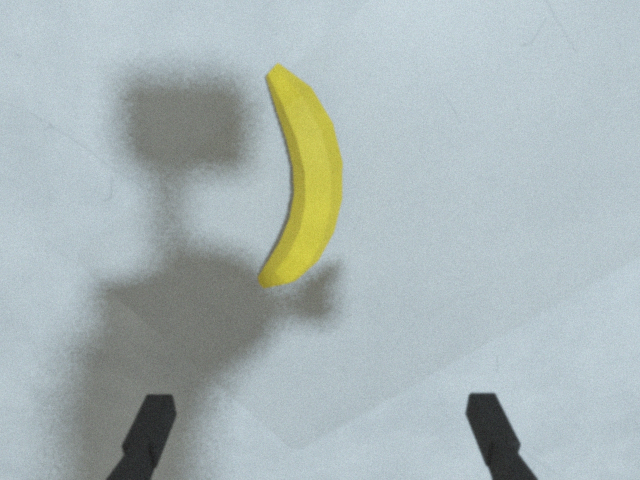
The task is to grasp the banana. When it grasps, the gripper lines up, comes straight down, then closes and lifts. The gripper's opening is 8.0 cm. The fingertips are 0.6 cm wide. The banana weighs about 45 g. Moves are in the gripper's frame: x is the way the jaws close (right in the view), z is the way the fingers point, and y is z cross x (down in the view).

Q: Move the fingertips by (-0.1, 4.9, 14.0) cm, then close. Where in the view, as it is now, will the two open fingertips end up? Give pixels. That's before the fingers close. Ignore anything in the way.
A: (254, 291) and (384, 291)

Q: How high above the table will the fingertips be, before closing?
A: 0.7 cm

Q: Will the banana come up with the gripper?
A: No
